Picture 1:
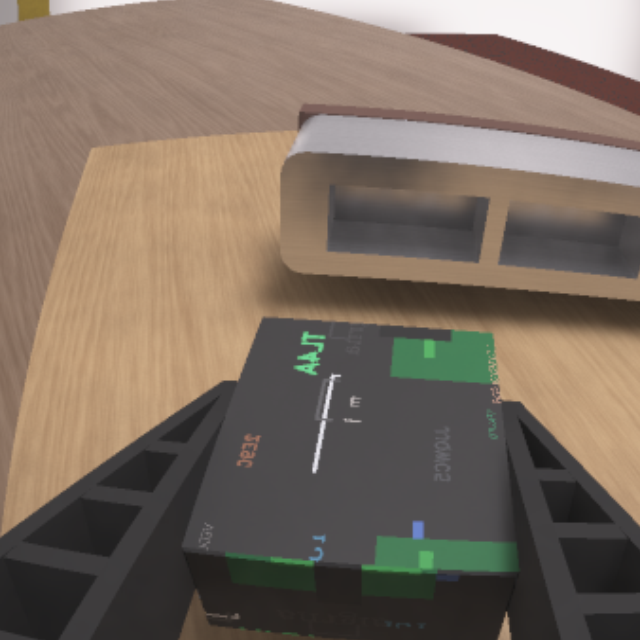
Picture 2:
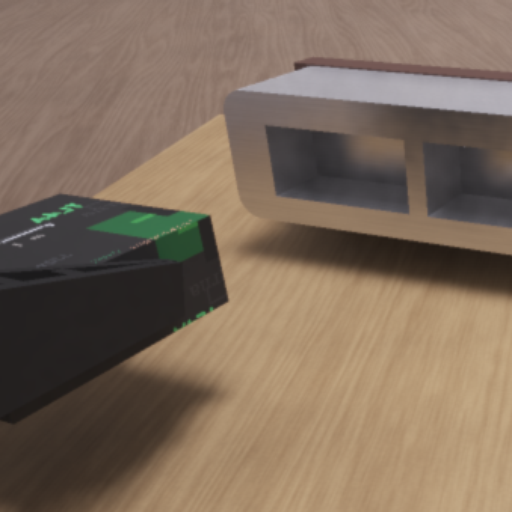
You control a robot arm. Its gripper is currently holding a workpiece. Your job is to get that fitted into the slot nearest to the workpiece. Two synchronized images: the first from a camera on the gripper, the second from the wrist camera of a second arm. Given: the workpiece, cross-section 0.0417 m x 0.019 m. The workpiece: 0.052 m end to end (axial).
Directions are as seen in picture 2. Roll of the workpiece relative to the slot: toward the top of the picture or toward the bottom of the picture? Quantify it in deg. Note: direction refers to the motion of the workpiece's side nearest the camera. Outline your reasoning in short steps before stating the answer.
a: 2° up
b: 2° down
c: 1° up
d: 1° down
Across its leading end, its midline runs from (133,203) to (155,286)
Matched to the slot, that would run from (134,203) to (154,286)
So it's rolled about 2° toward the top of the picture
Final answer: a
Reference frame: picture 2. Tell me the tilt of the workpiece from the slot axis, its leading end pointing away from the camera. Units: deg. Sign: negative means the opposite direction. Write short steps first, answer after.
Leading end at (144,245)
10 mm back along its center line: (107,262)
If it were straight, that would be at (109,263)
The difference has a component of 1.3 px further from the camera
At about 3.21 px/mm, that's 1.3 / 3.21 = 0.4 mm
Its tail end leans asin(0.4 / 10) = 2° that way, so its leading end points nearer to the camera
Final answer: -2
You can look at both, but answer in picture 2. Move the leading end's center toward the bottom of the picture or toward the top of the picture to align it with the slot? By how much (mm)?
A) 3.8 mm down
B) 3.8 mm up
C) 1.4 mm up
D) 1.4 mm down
A
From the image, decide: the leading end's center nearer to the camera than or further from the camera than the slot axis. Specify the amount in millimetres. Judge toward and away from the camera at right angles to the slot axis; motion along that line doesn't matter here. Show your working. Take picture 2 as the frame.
Picture 2: leading end at (144,245), slot at (336,169)
Picture 1: leading end at (375,365), slot at (406,224)
Let g be the gap along the axis, d the offset away from picture 2's camera, and s the offset downward in picture 2
s ≈ -3.8 mm
In picture 2 it looks 43.6 mm out along the axis: 0.61 g + 0.79 d + 0.01 s = 43.6
In picture 1 it looks -6.2 mm across the axis (right is positive): -0.93 d + 0.36 s = -6.2
Solving: g = 64.8 mm, d = 5.2 mm
Final answer: 5.2 mm further
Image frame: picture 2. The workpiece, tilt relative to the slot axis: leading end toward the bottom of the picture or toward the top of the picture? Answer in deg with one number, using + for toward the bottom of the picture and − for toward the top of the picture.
1
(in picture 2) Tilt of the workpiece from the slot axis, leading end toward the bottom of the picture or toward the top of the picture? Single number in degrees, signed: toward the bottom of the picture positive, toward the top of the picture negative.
1
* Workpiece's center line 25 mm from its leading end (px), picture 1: (364,461)
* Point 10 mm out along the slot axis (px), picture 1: (406,240)
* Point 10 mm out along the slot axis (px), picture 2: (315,180)
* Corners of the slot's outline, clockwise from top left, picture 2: (264,125), (403,139), (409,214), (276,196)
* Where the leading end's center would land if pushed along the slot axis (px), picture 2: (316,163)
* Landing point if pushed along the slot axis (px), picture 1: (383,219)
